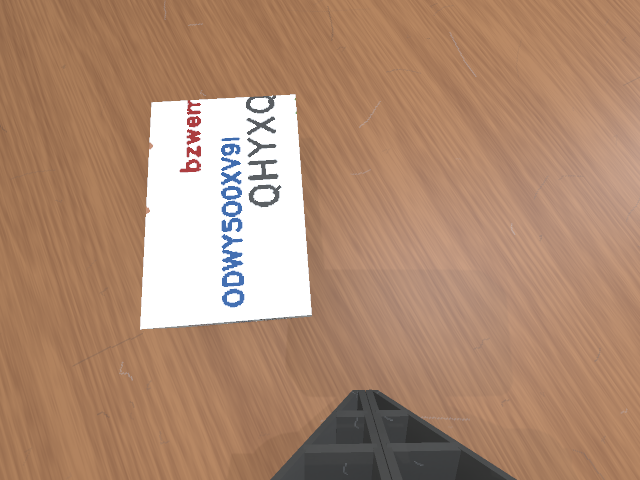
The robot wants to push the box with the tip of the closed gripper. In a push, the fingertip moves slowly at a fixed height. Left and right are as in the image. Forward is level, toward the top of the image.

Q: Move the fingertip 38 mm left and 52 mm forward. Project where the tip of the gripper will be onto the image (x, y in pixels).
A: [242, 224]

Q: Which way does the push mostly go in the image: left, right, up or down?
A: up

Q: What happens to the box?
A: It slides along with almost no turn.
